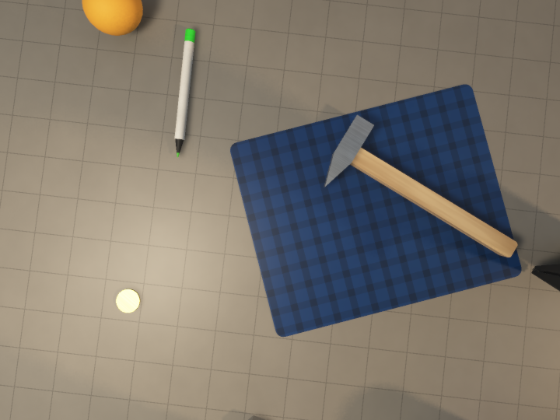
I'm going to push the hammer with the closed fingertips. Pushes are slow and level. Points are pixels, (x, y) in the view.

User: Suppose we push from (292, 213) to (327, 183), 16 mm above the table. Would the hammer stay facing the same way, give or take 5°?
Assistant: Yes
